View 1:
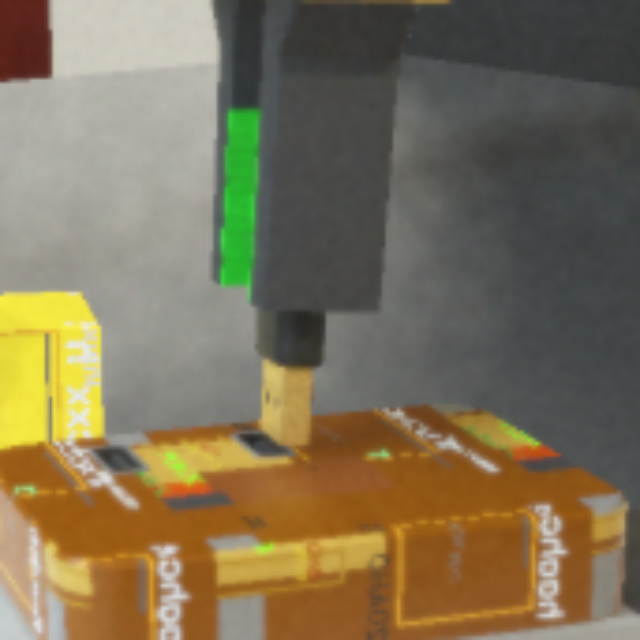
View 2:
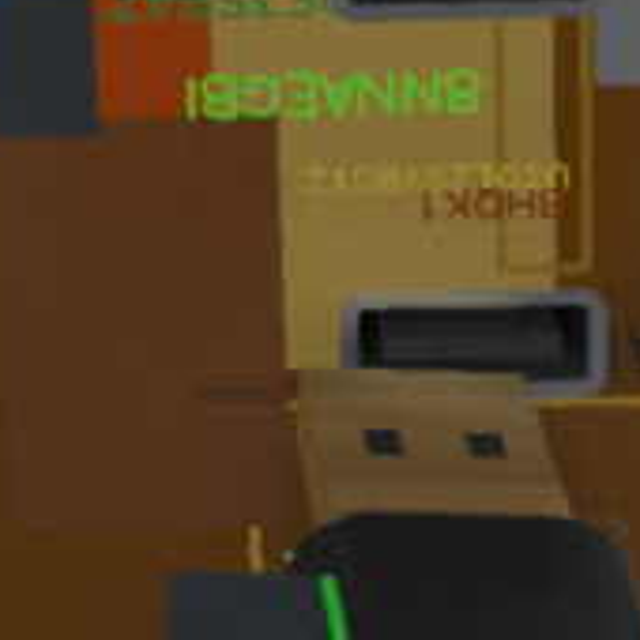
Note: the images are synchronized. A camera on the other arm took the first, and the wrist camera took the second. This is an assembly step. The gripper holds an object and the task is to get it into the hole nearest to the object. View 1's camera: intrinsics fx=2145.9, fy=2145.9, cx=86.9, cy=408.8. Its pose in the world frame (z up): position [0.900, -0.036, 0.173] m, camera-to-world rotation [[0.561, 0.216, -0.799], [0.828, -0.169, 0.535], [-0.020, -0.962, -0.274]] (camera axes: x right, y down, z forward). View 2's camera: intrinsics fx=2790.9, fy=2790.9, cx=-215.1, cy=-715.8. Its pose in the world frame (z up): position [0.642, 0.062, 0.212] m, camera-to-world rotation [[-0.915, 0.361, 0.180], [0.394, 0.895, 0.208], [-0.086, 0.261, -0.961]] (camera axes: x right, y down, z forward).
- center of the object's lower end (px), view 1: x=284, y=437
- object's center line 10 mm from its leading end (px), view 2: x=447, y=541
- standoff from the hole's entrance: 2.0 mm
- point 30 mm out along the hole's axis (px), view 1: x=263, y=250
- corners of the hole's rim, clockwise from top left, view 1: x=235, y=435, x=264, y=432, x=292, y=454, x=262, y=457
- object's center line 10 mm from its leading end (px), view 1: x=288, y=372
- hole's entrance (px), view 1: x=263, y=444
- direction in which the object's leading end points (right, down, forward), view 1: [-0.03, 0.98, 0.20]
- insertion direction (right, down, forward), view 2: [0.09, -0.26, 0.96]
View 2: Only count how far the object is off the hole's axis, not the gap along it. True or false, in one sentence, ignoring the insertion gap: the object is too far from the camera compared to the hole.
True, it is too far from the camera.
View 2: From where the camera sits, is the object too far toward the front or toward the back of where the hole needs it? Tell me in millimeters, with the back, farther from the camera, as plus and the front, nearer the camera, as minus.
+1.4 mm
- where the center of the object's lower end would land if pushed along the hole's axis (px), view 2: x=404, y=377
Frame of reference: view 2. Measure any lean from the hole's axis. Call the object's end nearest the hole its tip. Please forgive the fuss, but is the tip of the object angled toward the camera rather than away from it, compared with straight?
Yes
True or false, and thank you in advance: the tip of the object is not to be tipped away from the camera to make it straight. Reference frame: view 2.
False
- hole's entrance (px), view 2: x=473, y=344
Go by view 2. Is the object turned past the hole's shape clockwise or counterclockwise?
clockwise
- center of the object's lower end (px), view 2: x=408, y=401
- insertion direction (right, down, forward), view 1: [0.02, 0.96, 0.27]
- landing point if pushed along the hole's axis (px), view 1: x=284, y=450
